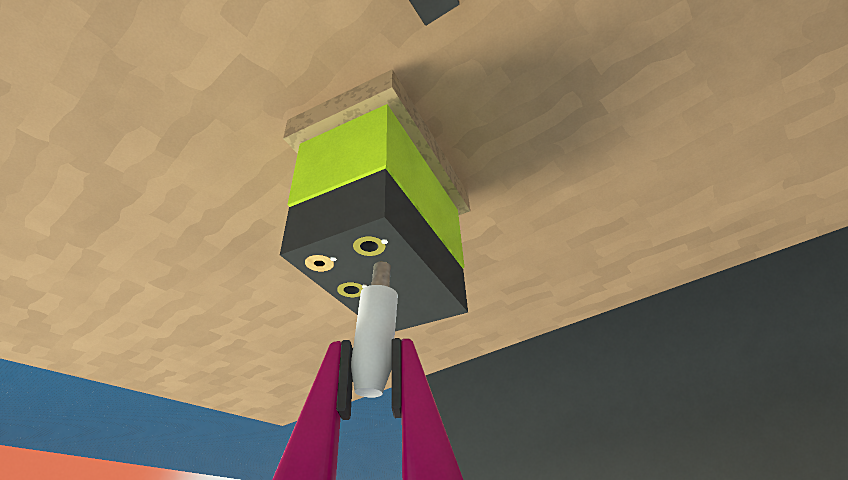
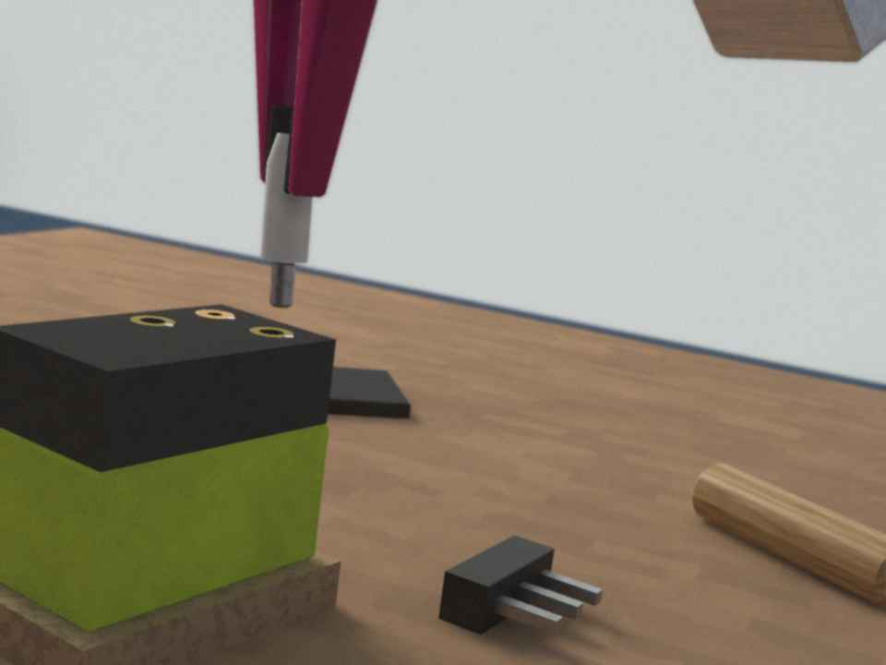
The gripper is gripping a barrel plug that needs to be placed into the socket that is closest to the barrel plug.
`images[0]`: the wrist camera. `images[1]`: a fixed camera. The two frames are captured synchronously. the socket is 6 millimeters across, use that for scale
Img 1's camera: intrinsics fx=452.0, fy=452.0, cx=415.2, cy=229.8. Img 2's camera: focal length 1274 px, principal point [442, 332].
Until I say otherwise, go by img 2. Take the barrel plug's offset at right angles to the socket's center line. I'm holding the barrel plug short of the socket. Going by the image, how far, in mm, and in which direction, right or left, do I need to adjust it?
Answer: 2 mm, left
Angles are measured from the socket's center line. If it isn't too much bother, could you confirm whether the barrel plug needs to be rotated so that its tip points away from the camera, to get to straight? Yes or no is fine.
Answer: Yes
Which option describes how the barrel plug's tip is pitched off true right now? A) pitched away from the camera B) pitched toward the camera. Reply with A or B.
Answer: B
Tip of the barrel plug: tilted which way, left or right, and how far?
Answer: 2° to the right
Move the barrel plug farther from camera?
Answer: Yes
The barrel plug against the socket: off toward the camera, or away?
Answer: toward the camera
